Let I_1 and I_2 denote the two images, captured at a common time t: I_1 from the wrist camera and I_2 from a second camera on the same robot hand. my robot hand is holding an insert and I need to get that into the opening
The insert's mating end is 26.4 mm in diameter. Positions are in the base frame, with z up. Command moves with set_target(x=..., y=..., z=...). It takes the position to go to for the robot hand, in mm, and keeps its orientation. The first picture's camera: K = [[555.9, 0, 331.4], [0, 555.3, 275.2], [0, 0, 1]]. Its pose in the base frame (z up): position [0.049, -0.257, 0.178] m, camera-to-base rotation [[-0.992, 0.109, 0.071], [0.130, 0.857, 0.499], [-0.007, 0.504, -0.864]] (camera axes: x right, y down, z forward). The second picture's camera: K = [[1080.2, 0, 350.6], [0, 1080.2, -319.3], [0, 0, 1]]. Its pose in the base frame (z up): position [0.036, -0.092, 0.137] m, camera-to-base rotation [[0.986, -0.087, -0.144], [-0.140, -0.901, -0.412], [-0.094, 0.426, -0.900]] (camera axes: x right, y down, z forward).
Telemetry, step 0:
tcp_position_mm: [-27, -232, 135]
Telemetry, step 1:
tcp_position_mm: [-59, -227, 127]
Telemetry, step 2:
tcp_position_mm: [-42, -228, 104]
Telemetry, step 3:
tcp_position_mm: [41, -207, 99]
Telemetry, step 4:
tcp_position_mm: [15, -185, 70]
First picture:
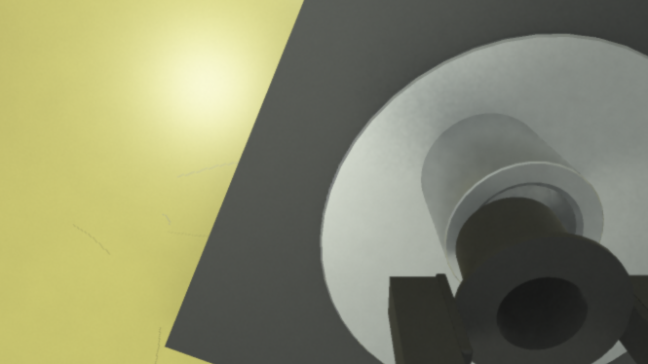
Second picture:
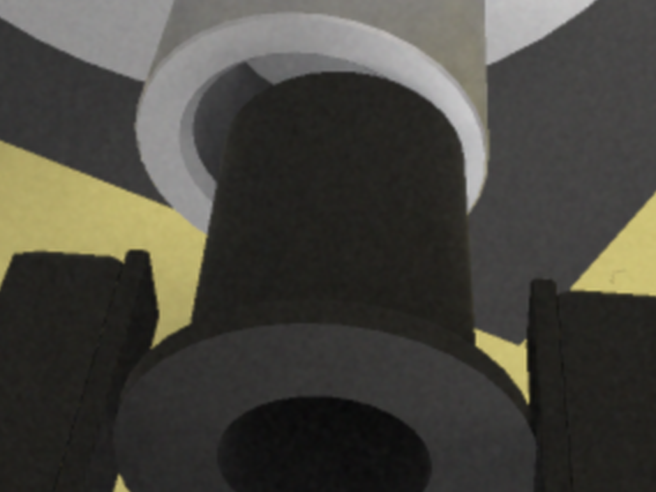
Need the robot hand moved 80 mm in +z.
set_target(x=15, y=-185, z=150)

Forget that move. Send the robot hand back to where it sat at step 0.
set_target(x=-27, y=-232, z=135)
